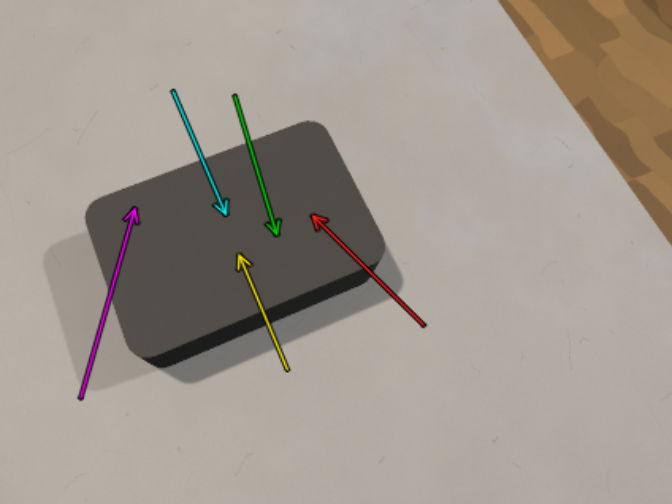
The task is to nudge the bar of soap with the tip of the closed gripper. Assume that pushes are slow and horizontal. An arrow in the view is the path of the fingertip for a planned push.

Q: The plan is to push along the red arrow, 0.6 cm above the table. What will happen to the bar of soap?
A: It slides, and turns counterclockwise by about 25° (seen from above).
